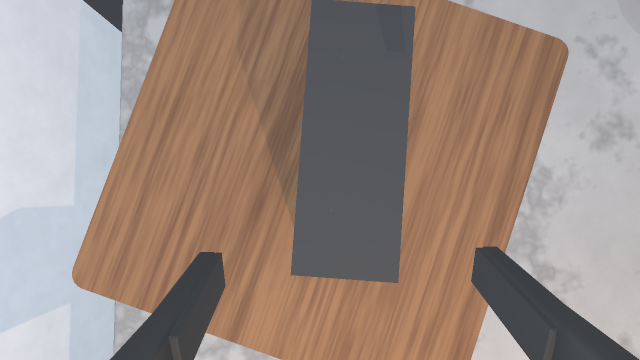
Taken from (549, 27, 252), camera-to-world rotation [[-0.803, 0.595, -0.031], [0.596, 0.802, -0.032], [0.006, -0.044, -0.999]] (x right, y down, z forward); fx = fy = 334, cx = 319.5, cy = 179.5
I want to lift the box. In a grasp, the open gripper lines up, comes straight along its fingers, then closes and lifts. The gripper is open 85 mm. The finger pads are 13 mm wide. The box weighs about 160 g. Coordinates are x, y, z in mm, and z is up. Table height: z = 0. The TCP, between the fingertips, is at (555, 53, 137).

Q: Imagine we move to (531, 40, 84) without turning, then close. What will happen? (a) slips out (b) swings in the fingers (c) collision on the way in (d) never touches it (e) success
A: e

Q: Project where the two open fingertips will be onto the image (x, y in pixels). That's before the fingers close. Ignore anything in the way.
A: (276, 195) and (444, 192)

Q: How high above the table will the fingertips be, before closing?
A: 84 mm
